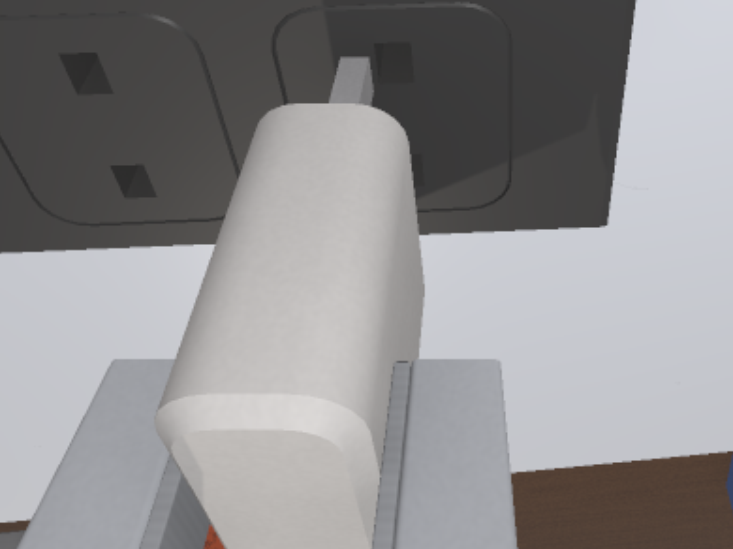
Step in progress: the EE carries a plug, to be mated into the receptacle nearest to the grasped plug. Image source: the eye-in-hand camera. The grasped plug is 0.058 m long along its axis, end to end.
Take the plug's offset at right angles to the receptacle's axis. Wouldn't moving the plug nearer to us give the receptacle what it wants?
Yes
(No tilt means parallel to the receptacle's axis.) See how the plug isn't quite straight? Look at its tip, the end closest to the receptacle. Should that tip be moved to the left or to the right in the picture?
Left
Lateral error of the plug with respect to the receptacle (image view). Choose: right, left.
Left
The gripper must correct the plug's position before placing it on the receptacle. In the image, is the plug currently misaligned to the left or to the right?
To the left
